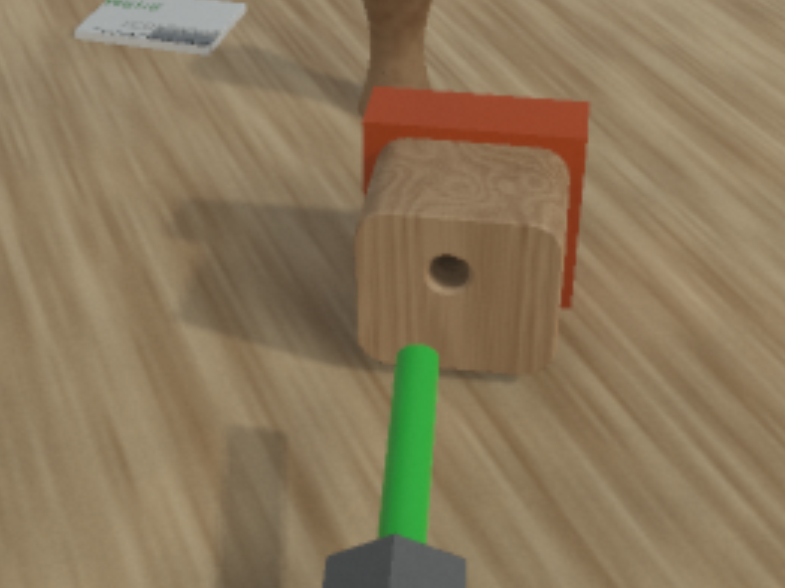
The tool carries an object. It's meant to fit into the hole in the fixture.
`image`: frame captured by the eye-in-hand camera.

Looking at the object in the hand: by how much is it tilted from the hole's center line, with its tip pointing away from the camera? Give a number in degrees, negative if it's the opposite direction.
-7

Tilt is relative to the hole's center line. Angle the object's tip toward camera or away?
away

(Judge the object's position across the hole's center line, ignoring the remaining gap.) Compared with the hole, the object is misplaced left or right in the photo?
Left

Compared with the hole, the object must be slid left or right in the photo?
Right

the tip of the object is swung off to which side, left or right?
left

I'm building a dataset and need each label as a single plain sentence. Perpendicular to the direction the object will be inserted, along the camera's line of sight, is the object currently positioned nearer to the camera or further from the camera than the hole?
It is positioned nearer to the camera.
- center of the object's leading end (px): (417, 359)
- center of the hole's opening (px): (448, 274)
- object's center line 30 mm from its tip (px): (400, 551)
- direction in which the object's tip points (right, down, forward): [0.03, -0.69, 0.73]
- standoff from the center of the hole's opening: 21.0 mm
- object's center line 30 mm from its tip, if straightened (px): (382, 528)
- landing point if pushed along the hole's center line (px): (436, 267)
